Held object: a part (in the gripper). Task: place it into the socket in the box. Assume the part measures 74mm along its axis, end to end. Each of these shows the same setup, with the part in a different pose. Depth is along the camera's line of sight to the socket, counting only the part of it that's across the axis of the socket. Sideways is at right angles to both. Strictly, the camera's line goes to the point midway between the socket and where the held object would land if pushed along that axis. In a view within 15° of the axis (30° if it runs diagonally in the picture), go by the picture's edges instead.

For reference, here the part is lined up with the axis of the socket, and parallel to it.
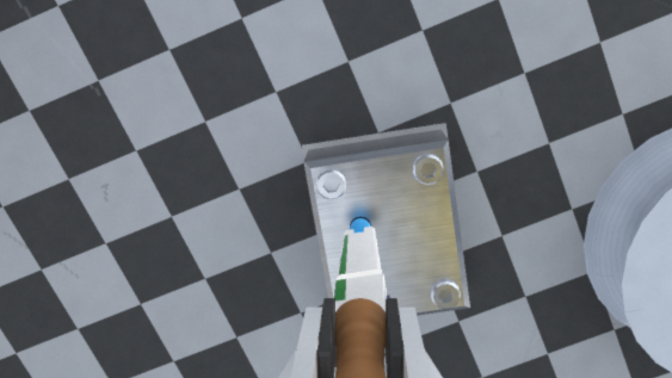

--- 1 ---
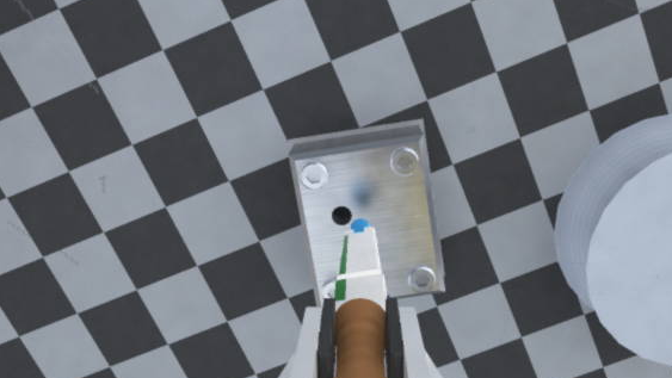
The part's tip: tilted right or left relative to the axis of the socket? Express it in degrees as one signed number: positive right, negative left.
0

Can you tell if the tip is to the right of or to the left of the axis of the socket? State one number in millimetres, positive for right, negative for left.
4.5
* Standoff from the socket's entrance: 11.3 mm

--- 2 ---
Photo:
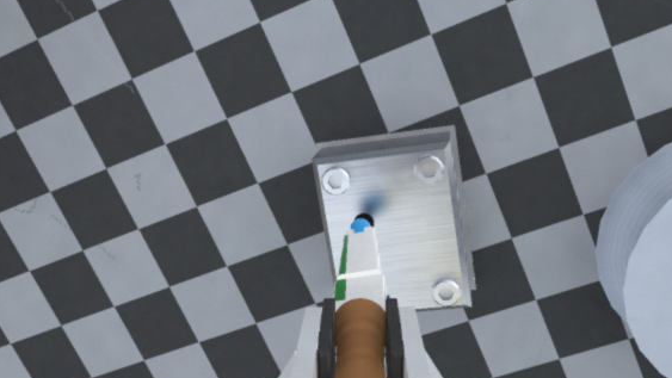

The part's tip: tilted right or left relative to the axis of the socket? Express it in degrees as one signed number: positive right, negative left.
-7
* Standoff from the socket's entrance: 6.9 mm

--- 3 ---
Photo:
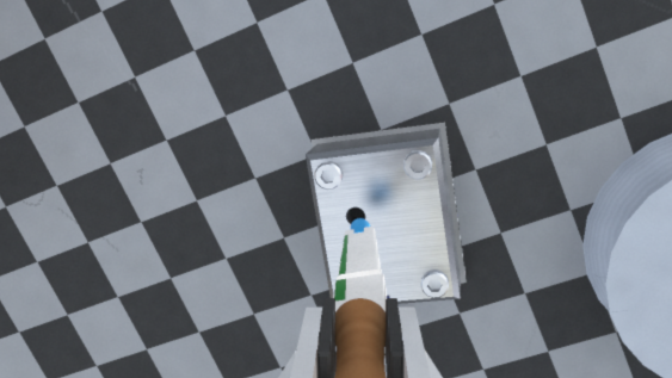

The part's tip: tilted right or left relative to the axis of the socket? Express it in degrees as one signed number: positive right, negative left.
-8

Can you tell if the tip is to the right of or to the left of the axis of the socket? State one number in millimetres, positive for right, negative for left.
2.2
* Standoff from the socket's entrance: 12.1 mm

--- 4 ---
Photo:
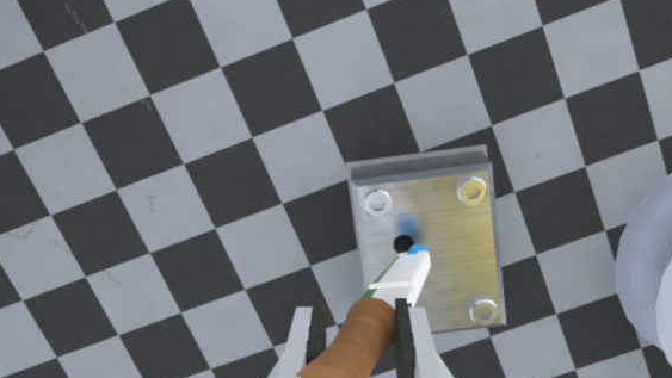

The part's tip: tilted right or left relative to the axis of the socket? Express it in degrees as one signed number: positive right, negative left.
12

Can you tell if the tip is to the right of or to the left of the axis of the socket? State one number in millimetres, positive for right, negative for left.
3.0
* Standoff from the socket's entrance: 5.7 mm

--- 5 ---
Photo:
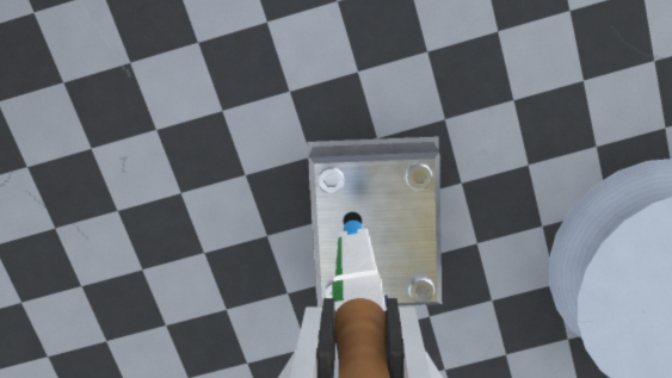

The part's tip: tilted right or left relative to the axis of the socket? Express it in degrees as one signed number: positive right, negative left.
-2

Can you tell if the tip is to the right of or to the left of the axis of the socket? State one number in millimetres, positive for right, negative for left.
0.2
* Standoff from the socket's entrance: 17.5 mm

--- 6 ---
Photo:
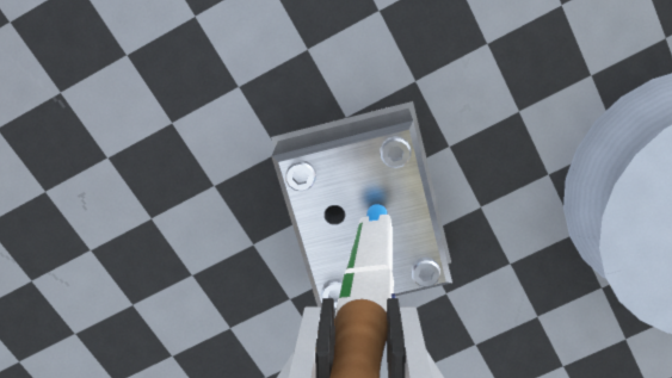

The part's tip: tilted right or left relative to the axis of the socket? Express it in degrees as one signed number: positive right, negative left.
5

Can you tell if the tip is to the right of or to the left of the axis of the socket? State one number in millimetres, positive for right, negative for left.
9.7
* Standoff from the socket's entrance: 2.1 mm

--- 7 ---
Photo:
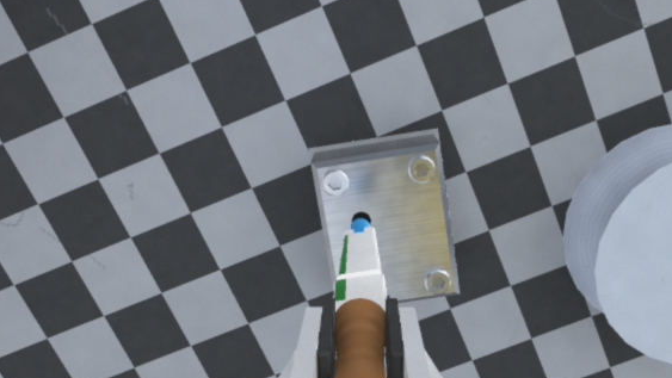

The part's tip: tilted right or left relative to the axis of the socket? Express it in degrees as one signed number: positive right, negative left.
0

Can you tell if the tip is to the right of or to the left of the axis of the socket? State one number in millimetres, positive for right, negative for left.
-0.2
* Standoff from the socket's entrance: 18.4 mm
